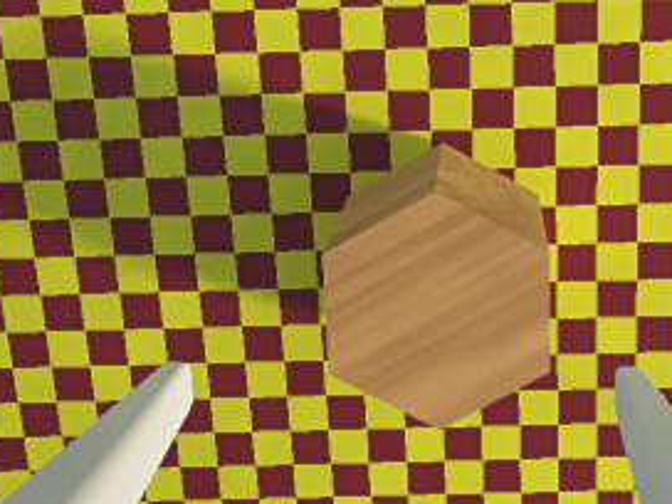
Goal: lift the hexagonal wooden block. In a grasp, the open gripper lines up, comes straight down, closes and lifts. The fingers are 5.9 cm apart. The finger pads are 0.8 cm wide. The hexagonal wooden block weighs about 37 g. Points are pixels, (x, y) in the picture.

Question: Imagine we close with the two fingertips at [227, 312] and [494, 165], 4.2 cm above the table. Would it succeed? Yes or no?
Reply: No
